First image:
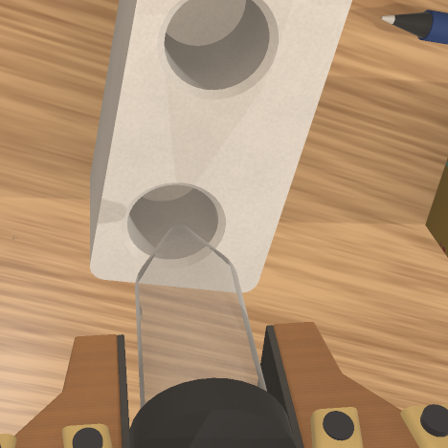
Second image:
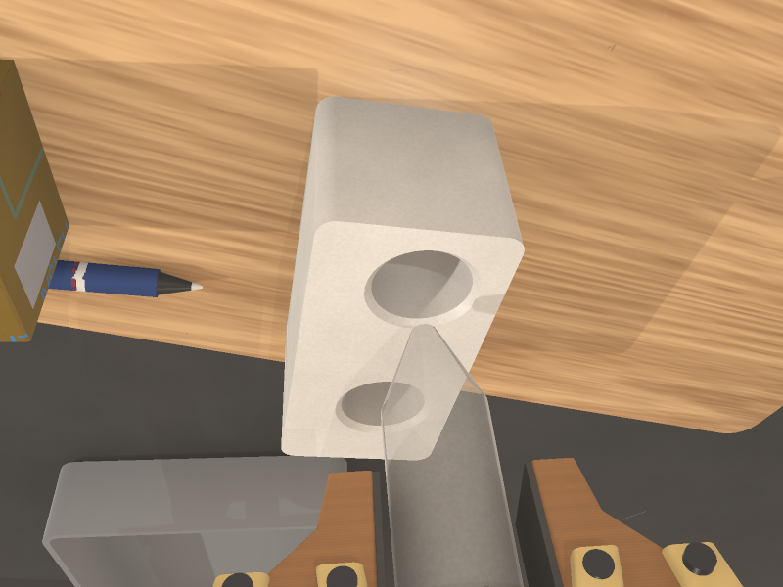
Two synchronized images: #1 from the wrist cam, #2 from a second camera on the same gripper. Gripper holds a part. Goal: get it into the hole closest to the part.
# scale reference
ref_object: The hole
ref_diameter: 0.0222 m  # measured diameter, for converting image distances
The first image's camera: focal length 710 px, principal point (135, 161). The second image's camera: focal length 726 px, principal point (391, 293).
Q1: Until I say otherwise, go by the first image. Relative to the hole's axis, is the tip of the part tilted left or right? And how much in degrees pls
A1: Right, 1°
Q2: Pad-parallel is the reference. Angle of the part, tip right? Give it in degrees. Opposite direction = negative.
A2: 1
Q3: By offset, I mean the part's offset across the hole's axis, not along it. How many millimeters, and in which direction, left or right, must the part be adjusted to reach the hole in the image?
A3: 1 mm, left
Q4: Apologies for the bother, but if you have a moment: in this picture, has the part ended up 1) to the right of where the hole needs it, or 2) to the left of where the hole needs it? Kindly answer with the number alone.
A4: 1
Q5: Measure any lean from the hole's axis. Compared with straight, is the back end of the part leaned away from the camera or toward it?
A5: Toward the camera
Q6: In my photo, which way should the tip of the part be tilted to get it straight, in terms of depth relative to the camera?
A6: Toward the camera
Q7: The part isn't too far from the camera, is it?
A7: No, it isn't.
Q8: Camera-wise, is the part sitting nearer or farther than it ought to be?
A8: nearer
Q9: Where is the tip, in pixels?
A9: (179, 234)
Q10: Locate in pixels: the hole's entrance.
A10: (173, 227)
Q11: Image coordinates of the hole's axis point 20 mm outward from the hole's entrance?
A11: (182, 281)
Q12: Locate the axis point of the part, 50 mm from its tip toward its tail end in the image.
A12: (204, 403)
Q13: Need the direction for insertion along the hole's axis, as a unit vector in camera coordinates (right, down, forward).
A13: [-0.05, -0.51, 0.86]
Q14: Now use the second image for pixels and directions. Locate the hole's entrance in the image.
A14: (422, 291)
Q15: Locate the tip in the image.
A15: (423, 331)
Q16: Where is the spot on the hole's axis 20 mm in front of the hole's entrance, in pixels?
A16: (431, 367)
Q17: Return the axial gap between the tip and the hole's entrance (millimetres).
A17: 8 mm
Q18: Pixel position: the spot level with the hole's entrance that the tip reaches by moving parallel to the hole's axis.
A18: (420, 302)
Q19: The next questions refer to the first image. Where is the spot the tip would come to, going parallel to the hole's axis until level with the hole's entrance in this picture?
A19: (175, 214)
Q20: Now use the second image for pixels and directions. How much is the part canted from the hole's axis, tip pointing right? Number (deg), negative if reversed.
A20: -1
